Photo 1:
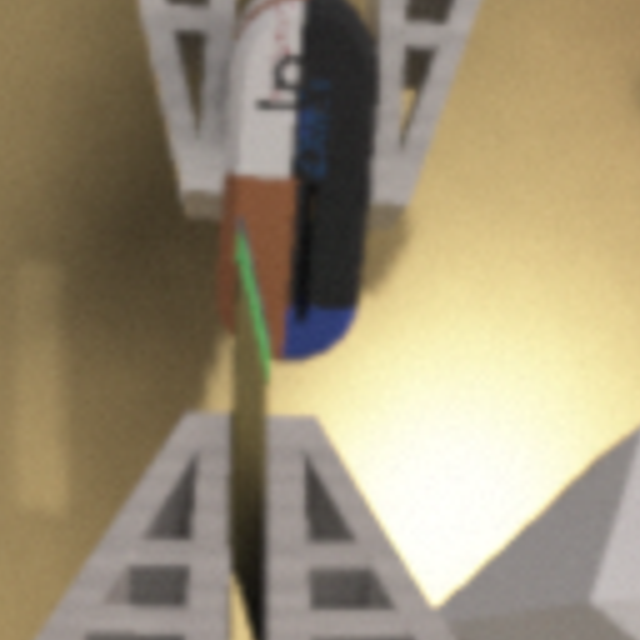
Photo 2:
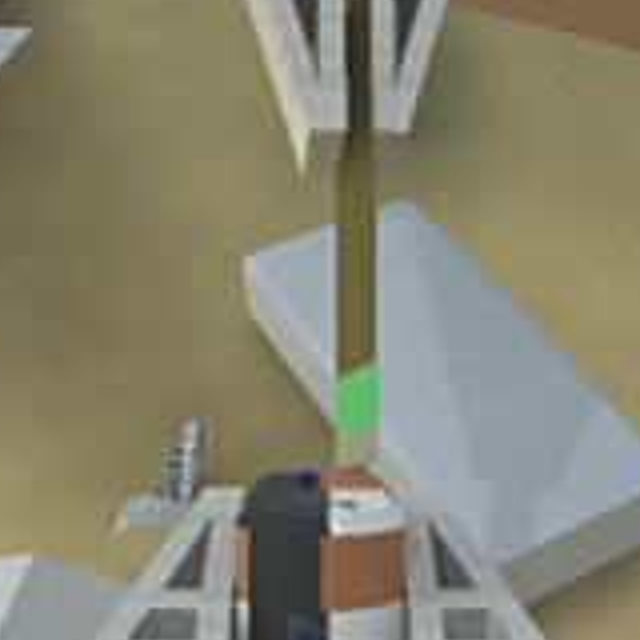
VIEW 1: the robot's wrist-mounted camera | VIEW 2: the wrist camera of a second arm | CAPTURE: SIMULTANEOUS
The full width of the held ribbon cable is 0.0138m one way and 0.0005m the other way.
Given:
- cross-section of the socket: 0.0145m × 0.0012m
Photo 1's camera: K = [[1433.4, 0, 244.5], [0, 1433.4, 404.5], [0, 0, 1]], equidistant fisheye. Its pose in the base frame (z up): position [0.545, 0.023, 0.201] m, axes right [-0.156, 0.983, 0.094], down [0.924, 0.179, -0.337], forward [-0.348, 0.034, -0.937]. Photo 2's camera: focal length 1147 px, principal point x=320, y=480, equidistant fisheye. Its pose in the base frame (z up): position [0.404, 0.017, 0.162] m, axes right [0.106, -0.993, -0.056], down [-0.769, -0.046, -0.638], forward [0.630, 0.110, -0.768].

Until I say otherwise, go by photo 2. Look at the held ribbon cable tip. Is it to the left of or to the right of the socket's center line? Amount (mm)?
right, 5 mm
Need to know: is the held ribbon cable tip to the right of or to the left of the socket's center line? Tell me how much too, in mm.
right, 5 mm
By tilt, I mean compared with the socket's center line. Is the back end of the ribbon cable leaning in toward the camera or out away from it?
away
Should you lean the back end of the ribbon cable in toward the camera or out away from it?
toward
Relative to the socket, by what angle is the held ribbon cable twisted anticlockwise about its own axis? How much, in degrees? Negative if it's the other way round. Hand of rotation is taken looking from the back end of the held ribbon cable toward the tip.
15.0
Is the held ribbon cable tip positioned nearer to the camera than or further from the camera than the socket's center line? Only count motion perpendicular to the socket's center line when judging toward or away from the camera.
further
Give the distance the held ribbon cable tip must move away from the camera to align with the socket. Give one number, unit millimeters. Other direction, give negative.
-2
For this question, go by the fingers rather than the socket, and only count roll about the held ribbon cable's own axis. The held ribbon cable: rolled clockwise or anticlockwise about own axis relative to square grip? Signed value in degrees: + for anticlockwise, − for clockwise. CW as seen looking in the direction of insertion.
12.1
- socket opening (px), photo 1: x=305, y=253
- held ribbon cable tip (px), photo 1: x=253, y=275
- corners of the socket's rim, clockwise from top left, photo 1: x=305, y=185, x=316, y=185, x=305, y=320, x=294, y=319
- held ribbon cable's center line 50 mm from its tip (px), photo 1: x=248, y=599
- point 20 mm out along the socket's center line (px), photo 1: x=312, y=321
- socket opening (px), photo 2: x=307, y=480
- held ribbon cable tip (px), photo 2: x=356, y=466
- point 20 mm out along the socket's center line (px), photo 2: x=307, y=286
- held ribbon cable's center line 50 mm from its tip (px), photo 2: x=351, y=25
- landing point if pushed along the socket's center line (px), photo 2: x=356, y=478
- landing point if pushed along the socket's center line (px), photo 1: x=253, y=271
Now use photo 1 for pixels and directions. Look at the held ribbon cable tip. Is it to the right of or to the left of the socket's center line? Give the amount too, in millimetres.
left, 5 mm
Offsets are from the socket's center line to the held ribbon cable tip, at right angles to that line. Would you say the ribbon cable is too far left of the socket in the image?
Yes
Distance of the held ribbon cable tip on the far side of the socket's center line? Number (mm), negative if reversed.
2
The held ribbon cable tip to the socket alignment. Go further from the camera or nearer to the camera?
nearer
